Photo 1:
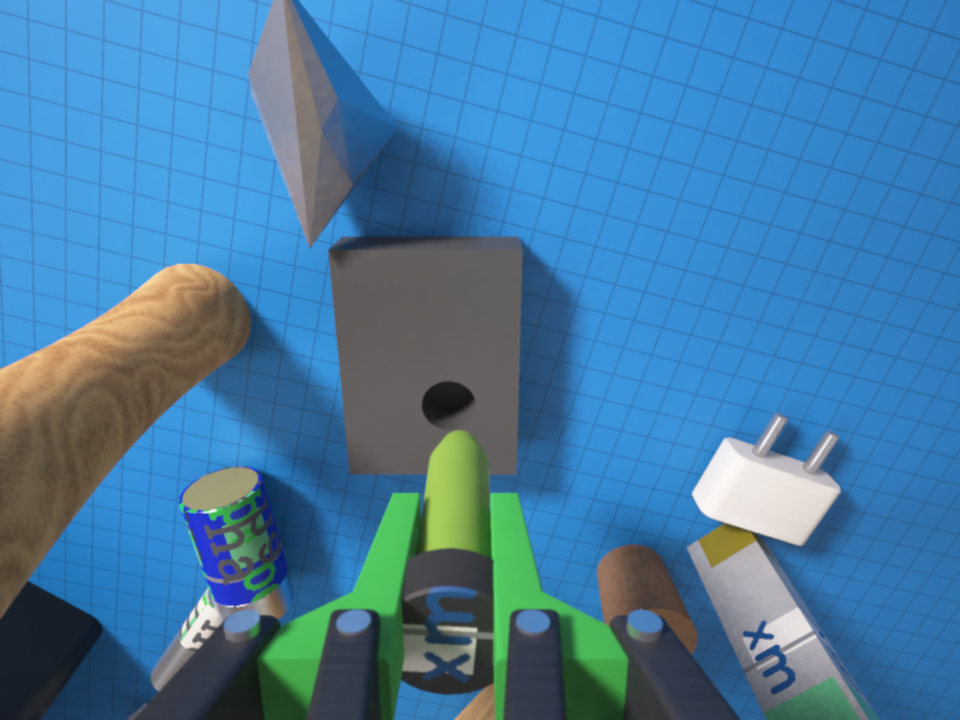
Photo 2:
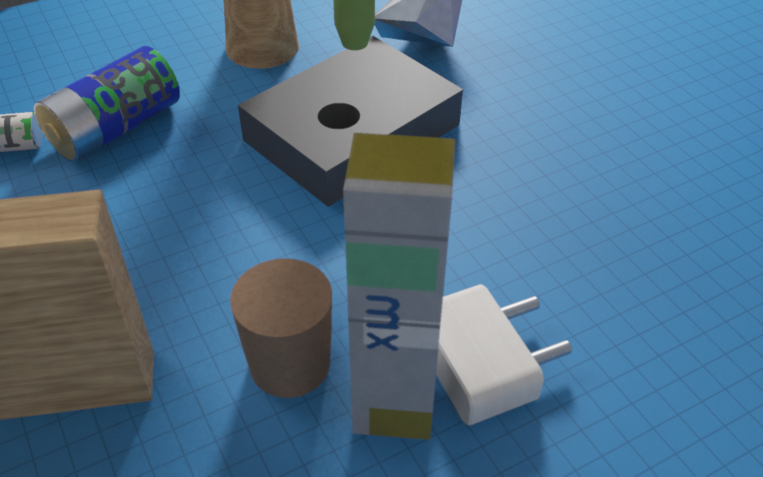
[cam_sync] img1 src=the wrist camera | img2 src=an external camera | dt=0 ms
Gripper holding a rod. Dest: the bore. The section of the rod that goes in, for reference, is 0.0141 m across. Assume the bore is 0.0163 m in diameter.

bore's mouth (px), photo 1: (448, 405)
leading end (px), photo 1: (460, 446)
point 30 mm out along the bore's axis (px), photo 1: (443, 460)
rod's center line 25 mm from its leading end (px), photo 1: (456, 508)
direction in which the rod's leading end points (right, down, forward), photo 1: [0.00, -0.39, 0.92]
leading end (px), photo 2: (354, 43)
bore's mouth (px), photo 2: (338, 115)
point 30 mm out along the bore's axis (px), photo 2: (336, 48)
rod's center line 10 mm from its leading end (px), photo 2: (354, 18)
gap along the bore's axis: 32.0 mm
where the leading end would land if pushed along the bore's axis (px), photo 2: (356, 115)
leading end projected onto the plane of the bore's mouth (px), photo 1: (463, 390)

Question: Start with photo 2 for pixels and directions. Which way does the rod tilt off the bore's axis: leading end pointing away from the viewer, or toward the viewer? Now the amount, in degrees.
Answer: 0°
